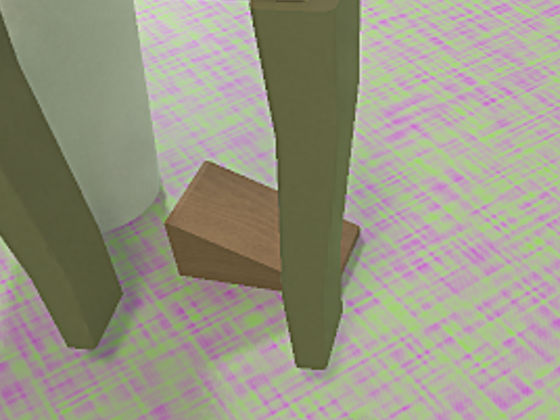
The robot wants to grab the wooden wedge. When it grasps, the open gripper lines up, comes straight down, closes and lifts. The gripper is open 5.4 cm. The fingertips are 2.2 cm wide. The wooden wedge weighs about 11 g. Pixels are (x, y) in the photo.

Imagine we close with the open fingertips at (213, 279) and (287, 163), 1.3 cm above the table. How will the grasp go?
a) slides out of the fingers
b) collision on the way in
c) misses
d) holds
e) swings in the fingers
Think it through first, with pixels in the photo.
Way in: clear.
The fingers overlap it by 0.6 cm from their tips.
Width at the pads: 2.9 cm
Once gripped, the pads press on it head-on.
Weight: about 11 g
Center of mass: (249, 233), 0.3 cm horizontally from the middle of where it's gripped
The pads can hold that.
Answer: d
